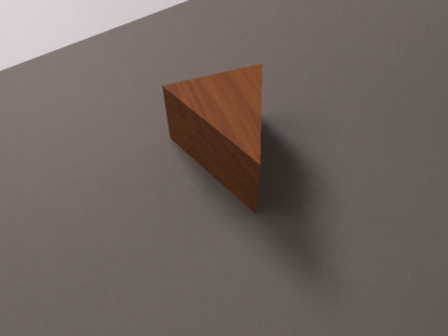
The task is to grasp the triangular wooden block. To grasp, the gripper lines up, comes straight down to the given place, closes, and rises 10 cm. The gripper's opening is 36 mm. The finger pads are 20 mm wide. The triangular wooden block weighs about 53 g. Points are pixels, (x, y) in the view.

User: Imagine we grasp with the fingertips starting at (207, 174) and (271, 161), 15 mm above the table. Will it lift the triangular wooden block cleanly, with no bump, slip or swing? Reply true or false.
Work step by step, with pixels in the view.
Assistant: Way in: clear.
The fingers overlap it by 27 mm from their tips.
Width at the pads: 26 mm
Once gripped, the pads press on it about 25° from head-on.
Weight: about 53 g
Center of mass: (227, 128), 24 mm horizontally from the middle of where it's gripped
The pads can hold that.
Answer: true
